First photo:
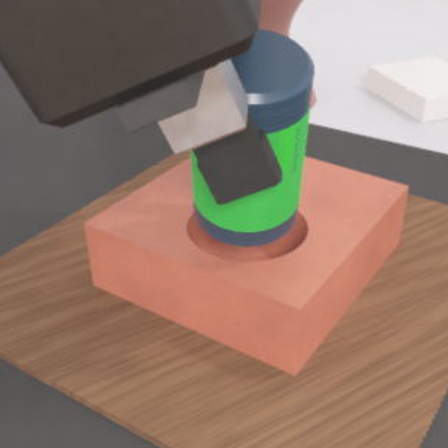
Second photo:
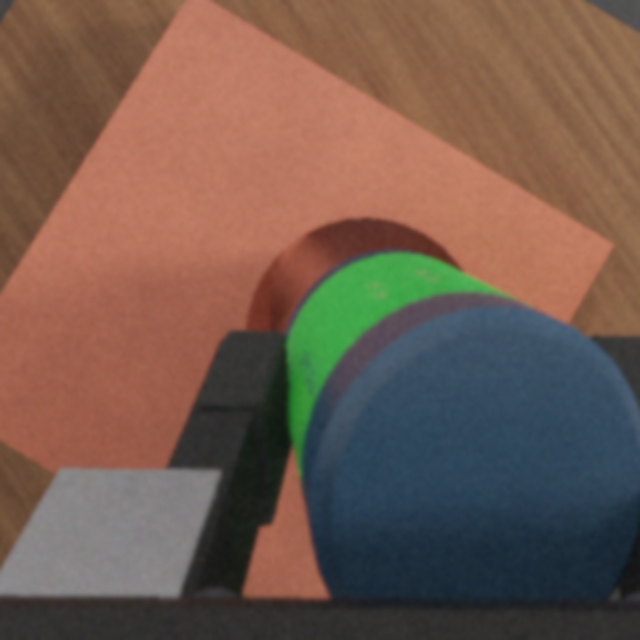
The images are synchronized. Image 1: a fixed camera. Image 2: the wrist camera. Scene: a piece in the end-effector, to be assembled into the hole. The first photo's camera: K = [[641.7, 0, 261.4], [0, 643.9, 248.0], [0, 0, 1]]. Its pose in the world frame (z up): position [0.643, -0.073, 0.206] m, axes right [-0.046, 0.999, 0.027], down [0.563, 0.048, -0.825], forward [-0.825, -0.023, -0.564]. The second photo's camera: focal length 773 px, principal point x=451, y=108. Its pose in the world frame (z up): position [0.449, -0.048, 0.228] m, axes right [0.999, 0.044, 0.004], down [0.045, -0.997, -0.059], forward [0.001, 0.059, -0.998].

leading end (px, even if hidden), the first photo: x=246, y=211
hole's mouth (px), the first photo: x=247, y=226
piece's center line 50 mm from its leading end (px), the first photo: x=249, y=99
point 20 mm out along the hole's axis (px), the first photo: x=248, y=180
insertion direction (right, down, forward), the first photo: [-0.03, 0.83, 0.56]
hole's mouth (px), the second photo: x=364, y=337
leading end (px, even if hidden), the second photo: x=386, y=352
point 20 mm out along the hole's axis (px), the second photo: x=351, y=364
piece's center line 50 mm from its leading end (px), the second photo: x=459, y=448
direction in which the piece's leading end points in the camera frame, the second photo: [-0.26, 0.07, 0.96]
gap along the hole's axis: 10 mm
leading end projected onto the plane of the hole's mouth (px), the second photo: x=390, y=340
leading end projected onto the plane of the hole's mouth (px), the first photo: x=245, y=233

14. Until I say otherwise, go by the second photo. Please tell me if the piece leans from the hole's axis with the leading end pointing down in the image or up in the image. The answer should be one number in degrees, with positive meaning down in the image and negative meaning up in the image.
1

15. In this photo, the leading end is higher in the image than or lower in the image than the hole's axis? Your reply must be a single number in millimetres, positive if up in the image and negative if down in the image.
-1
